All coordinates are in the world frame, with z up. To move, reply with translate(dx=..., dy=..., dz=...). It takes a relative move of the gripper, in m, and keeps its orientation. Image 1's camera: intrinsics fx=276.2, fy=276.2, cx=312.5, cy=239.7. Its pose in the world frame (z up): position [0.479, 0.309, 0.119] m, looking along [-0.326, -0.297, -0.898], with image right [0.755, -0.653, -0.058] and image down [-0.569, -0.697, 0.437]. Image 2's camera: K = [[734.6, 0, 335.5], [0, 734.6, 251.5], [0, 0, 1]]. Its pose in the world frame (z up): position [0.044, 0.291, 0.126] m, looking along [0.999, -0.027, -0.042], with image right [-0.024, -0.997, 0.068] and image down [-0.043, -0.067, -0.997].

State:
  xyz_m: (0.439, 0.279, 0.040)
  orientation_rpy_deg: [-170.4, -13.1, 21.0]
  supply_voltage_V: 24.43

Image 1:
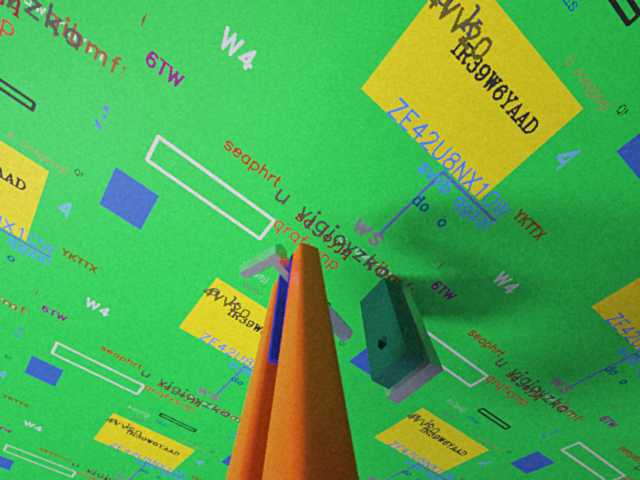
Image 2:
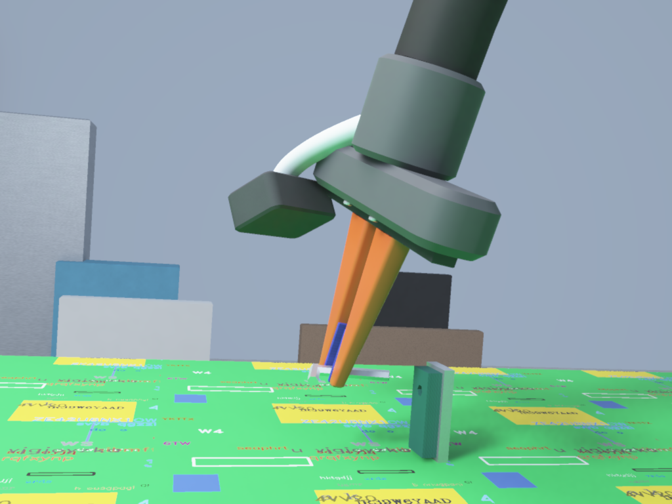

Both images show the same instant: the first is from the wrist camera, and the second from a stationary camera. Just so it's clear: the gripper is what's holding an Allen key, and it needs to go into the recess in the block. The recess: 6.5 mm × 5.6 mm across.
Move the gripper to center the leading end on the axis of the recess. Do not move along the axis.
translate(dx=0.000, dy=0.000, dz=-0.008)

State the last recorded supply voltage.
24.43 V

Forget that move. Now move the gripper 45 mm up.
translate(dx=0.000, dy=0.000, dz=0.045)
